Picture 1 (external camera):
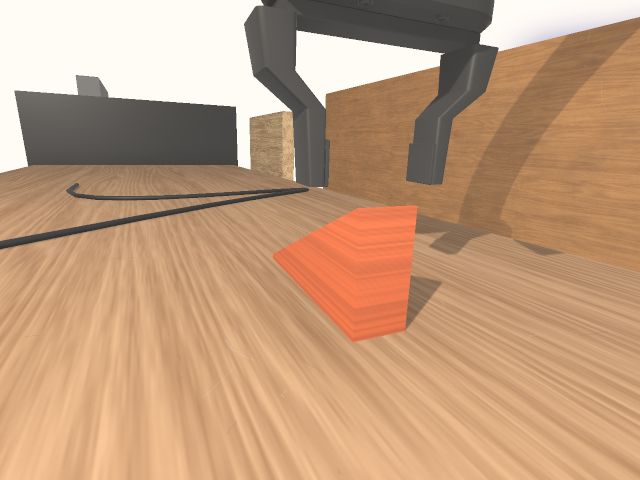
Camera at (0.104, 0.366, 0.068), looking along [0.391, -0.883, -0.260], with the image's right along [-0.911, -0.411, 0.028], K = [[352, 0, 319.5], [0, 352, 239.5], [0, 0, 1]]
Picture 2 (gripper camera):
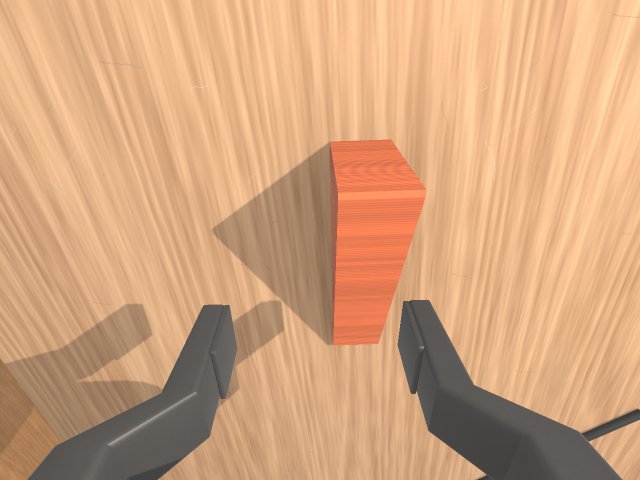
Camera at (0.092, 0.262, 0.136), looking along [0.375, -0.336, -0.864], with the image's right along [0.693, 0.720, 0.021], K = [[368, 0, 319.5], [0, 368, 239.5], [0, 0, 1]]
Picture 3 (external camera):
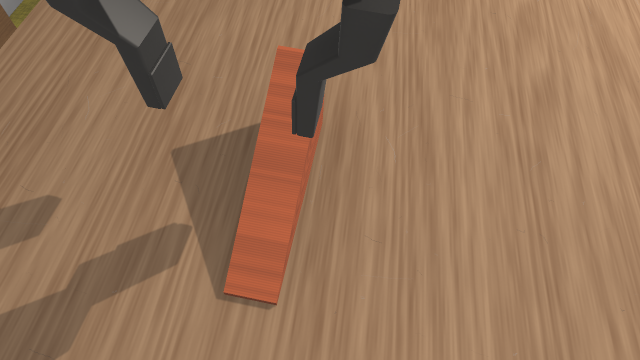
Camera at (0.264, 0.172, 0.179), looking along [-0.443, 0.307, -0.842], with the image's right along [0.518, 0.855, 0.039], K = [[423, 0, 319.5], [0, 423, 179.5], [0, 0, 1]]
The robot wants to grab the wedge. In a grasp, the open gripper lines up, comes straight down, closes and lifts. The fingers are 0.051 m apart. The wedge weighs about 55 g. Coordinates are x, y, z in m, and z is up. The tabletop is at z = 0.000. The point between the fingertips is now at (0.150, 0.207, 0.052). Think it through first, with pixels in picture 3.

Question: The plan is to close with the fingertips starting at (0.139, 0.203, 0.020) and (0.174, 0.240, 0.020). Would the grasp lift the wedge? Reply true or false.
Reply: Open fingertips: (224, 140) and (331, 161)
Their height above the table: 0.020 m
Way in: clear.
The fingers overlap it by 0.016 m from their tips.
Width at the pads: 0.022 m
Once gripped, the pads press on it head-on.
Weight: about 55 g
Center of mass: (286, 153), 0.002 m horizontally from the middle of where it's gripped
The pads can hold that.
Answer: true
